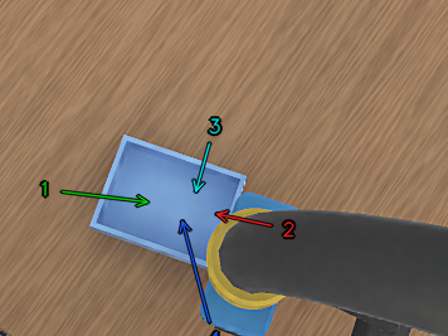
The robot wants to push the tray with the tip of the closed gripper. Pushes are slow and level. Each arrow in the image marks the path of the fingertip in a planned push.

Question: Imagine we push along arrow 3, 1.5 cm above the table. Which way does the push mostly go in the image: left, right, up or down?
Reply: down

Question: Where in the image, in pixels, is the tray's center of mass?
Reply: [169, 204]

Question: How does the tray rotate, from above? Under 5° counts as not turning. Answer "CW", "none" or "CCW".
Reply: CW
